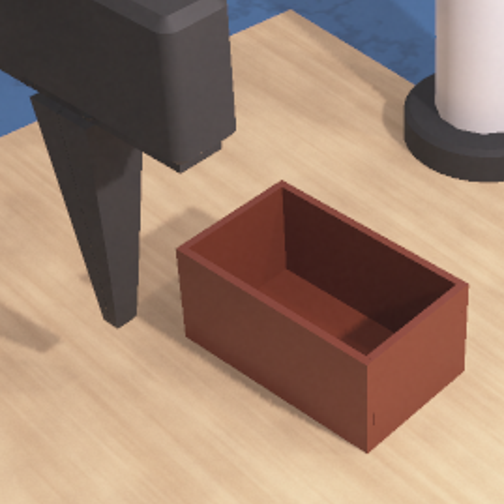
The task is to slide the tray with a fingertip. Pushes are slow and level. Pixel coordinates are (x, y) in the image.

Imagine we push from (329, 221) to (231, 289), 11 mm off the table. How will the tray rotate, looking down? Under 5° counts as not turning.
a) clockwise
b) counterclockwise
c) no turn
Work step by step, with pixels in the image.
In the image, it goes mostly left.
The center of mass is at (322, 319). Projected to the push's height, it's at (323, 337).
The push's line passes above the center of mass.
Pushing left, above the center of mass, turns it counterclockwise.
Answer: b
